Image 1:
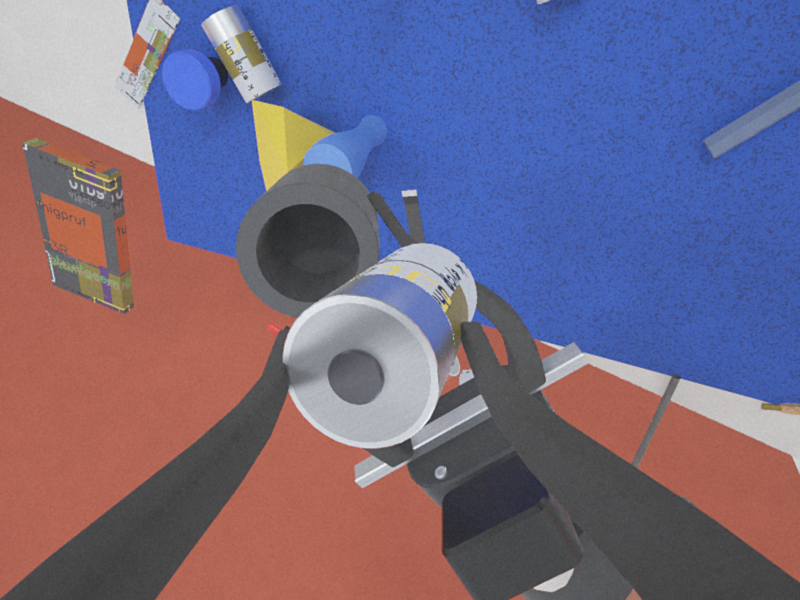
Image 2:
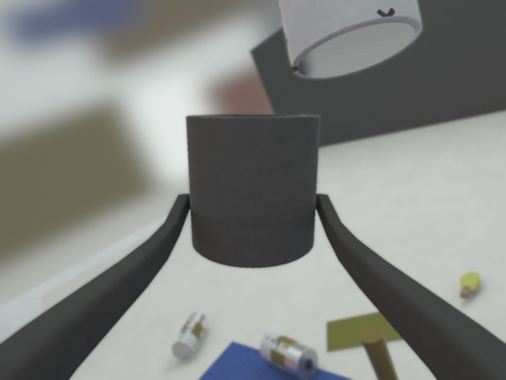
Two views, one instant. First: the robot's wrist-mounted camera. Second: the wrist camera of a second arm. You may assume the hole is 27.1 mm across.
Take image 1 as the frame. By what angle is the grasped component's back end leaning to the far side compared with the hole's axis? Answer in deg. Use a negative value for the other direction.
-6

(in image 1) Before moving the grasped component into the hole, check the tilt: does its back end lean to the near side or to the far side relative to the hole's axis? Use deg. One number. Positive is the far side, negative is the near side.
-6

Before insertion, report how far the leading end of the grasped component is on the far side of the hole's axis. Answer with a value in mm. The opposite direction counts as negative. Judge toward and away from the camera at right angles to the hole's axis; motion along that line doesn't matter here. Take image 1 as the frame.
+5.2

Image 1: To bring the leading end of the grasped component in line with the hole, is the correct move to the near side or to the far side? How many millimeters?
Near side, 5.2 mm

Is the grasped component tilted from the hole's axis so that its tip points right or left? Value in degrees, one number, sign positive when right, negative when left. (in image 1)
+18

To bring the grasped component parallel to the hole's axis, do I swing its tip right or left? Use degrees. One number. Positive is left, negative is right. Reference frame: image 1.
+18

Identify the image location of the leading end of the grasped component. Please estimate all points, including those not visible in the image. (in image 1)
x=424, y=295

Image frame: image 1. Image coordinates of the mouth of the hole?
x=308, y=255

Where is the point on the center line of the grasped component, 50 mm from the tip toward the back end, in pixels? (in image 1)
x=357, y=375

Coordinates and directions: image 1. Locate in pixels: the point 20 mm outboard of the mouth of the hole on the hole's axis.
x=298, y=281

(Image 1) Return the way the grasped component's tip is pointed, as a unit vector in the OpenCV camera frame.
[0.25, -0.26, 0.93]

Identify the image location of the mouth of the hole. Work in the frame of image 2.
x=253, y=115

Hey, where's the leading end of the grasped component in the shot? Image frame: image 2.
x=353, y=54

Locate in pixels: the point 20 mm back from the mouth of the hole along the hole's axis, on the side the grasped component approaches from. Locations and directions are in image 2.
x=253, y=38

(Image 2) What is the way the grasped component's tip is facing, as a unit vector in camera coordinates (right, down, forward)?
[0.20, 0.98, -0.02]

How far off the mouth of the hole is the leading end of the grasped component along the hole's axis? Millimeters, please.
12.8 mm

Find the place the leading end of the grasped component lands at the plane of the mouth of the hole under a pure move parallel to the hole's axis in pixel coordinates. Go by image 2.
x=349, y=117

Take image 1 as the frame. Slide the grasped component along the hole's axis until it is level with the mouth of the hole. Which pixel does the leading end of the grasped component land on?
x=419, y=277
